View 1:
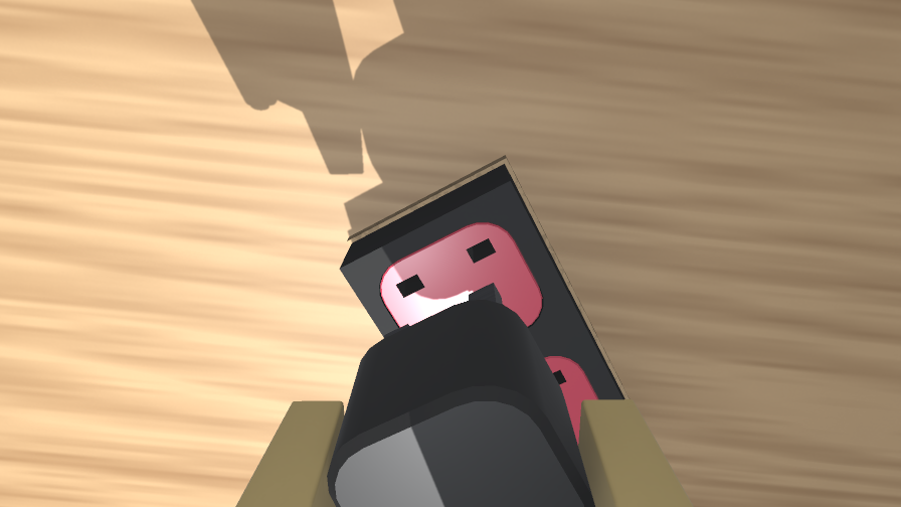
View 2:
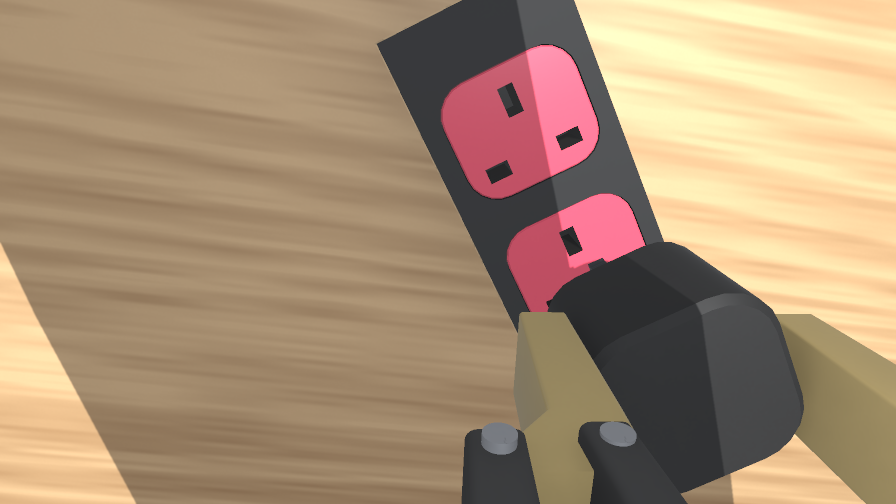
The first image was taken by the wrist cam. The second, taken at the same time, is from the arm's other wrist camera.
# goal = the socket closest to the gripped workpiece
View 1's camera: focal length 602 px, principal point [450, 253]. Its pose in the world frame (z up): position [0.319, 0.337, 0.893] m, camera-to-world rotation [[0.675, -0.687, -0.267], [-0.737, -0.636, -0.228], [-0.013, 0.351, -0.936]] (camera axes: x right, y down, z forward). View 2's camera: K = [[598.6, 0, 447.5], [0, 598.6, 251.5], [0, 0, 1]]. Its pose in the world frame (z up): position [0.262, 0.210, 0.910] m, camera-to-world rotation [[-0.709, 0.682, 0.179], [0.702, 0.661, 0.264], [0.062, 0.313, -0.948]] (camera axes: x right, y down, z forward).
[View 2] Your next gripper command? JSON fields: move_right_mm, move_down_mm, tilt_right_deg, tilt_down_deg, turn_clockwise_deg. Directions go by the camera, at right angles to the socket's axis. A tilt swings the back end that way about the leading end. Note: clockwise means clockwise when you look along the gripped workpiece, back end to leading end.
{"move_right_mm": -0.1, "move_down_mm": 0.1, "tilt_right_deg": 0, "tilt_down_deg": 0, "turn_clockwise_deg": 0}
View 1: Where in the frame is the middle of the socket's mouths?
[461, 296]
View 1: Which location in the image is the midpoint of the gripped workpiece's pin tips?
[461, 347]
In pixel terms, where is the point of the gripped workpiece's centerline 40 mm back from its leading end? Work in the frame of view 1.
[462, 462]
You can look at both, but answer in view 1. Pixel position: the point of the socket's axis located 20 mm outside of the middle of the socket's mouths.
[461, 330]
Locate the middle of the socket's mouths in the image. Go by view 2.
[580, 262]
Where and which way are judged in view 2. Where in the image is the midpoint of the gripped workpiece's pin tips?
[609, 297]
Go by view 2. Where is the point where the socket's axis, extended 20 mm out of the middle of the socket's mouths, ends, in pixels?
[600, 286]
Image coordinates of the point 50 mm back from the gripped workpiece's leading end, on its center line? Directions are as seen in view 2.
[697, 404]
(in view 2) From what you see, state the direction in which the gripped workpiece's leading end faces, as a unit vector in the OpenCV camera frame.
[-0.06, -0.31, 0.95]
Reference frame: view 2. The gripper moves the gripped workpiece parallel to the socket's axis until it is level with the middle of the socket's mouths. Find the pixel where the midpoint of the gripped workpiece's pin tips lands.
[580, 262]
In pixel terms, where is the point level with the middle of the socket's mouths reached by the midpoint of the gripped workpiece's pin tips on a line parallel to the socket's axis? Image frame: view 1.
[461, 297]
